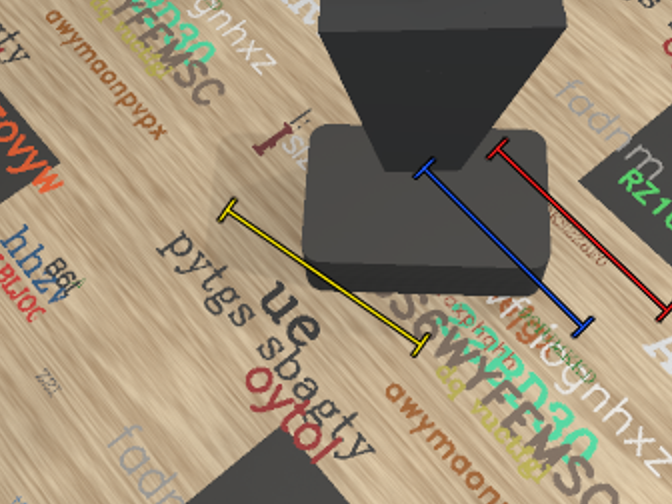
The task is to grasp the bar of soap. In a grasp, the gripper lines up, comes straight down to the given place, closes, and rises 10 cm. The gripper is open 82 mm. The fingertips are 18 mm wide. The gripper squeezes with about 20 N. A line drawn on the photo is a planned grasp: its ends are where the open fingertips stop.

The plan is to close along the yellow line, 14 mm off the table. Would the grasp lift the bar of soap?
No.
